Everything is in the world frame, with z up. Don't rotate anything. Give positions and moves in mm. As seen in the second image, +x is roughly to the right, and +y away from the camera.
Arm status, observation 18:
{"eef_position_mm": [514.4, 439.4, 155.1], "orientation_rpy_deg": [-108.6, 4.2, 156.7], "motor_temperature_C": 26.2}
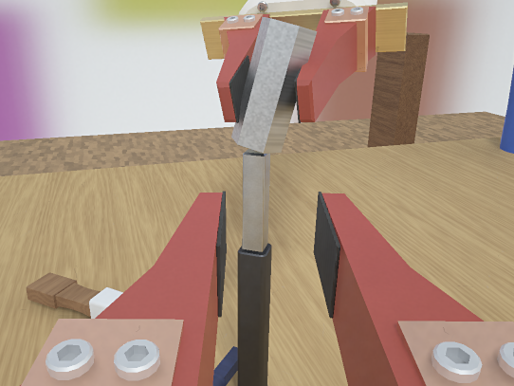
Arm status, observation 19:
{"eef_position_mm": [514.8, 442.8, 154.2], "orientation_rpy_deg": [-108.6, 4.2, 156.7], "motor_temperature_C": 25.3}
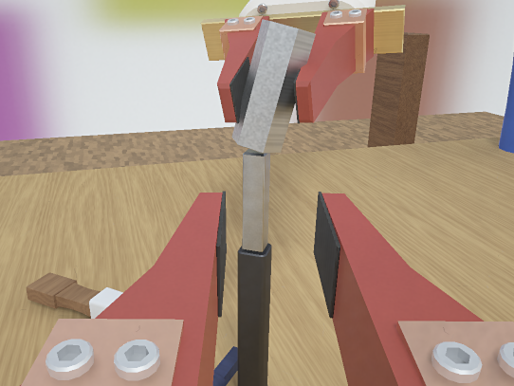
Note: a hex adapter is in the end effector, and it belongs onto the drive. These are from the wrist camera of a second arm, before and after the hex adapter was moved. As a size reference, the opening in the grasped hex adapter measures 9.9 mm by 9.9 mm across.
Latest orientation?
[-108.6, 4.2, 156.7]

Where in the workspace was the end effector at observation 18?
[514.4, 439.4, 155.1]

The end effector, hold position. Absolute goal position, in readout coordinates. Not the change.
[514.8, 442.8, 154.2]
